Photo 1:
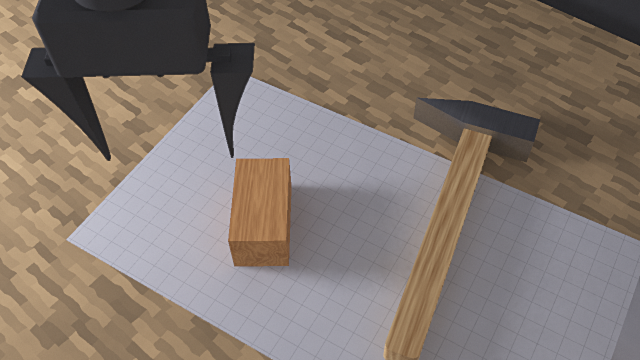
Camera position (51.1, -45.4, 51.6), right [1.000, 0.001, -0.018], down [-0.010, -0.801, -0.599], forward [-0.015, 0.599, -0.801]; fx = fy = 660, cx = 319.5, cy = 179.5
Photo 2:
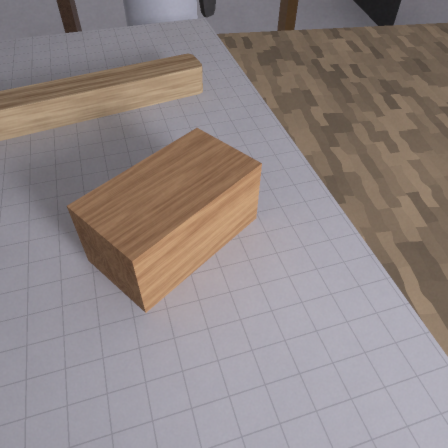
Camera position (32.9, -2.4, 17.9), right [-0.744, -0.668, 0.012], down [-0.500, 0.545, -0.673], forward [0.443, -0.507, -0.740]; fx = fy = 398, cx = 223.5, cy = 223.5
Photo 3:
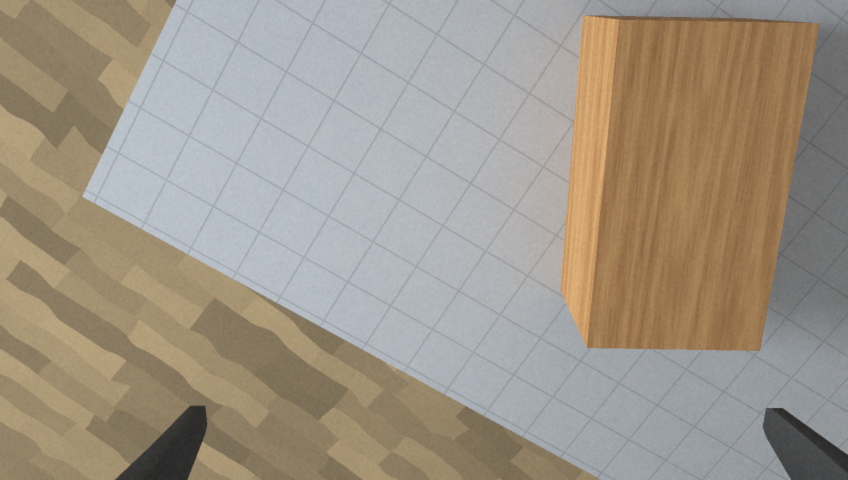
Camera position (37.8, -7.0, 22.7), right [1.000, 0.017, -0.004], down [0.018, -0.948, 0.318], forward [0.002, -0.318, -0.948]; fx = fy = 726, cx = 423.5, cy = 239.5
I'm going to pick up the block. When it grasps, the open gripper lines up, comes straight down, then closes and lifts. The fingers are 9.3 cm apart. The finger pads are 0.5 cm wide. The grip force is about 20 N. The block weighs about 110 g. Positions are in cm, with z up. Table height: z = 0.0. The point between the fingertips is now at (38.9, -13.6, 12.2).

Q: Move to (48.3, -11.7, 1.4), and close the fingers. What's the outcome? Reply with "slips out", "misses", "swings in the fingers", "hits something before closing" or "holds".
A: hits something before closing
